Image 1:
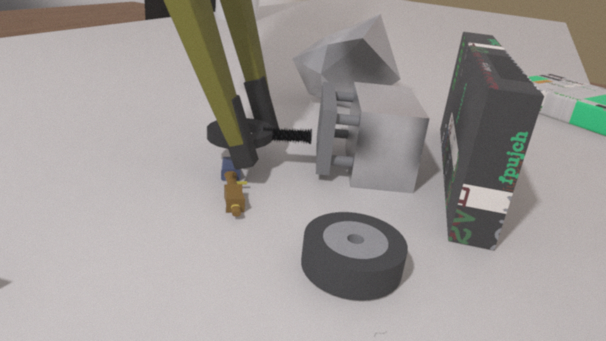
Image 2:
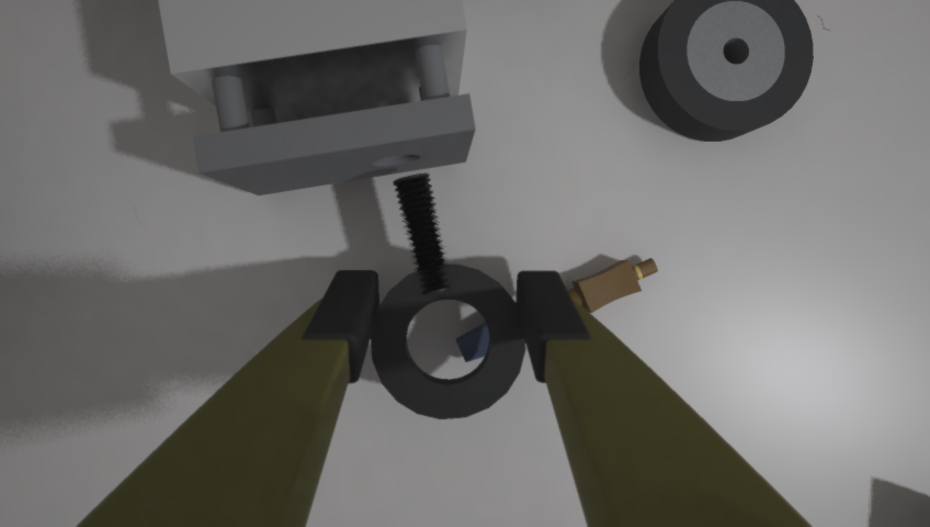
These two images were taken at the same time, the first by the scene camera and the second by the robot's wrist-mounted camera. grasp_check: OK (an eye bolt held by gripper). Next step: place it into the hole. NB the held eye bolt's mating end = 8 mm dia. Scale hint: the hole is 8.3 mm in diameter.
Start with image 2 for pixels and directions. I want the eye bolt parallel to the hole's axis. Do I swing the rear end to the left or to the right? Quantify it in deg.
left, 3.3°
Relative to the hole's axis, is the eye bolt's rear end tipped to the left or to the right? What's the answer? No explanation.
right
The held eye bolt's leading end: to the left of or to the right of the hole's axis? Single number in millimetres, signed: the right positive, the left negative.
2
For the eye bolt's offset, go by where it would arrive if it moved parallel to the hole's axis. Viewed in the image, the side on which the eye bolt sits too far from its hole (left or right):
Right
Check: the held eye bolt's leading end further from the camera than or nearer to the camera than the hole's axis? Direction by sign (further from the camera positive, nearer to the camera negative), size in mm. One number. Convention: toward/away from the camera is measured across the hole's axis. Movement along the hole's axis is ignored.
1
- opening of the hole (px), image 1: (319, 132)
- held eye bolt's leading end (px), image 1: (311, 136)
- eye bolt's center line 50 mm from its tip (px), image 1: (207, 131)
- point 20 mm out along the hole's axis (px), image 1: (278, 128)
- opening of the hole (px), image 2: (396, 160)
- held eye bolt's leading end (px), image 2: (410, 177)
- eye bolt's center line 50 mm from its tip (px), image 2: (465, 413)
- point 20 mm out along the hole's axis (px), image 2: (413, 258)
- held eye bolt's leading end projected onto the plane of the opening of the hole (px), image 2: (408, 160)
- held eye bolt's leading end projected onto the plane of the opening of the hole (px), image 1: (318, 137)
